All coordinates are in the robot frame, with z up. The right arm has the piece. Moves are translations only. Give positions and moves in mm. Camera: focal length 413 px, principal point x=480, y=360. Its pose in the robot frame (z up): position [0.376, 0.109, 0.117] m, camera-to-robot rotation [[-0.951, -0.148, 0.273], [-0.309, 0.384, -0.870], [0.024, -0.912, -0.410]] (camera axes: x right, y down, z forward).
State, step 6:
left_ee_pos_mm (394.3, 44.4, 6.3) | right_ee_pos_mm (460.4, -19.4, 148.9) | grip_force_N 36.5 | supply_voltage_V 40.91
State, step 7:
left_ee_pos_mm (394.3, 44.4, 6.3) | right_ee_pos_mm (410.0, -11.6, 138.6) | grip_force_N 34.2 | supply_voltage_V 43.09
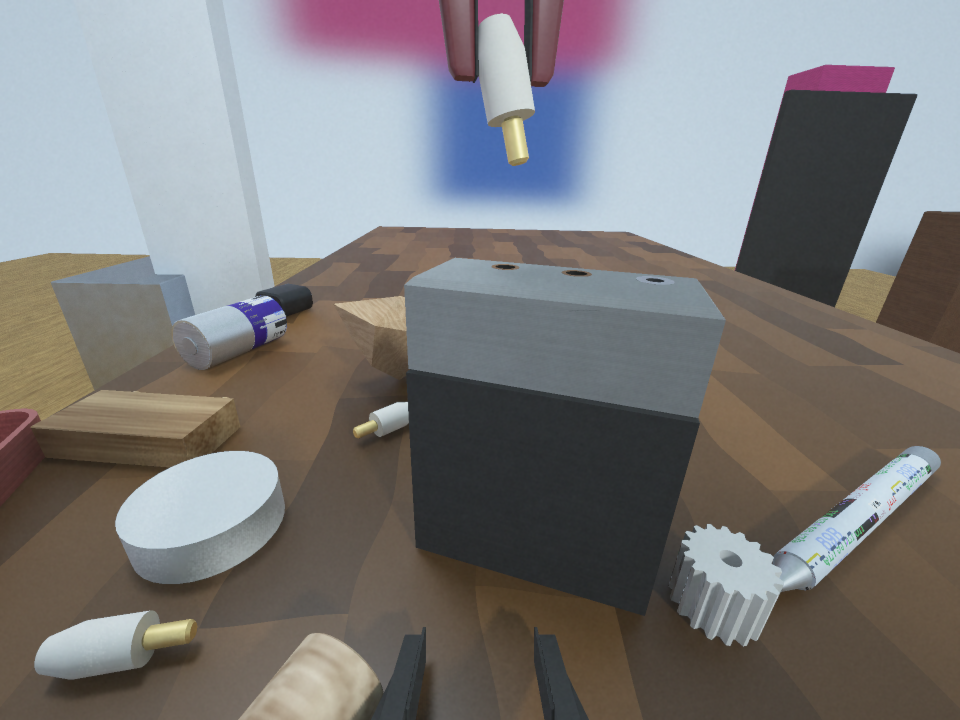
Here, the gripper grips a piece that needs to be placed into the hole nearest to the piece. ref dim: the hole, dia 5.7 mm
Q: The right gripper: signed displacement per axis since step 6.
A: (-50.4, 7.8, -10.3)
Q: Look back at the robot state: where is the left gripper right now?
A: (394.3, 44.4, 6.3)
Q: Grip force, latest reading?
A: 34.2 N
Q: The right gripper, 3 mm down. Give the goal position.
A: (410.0, -11.6, 135.6)
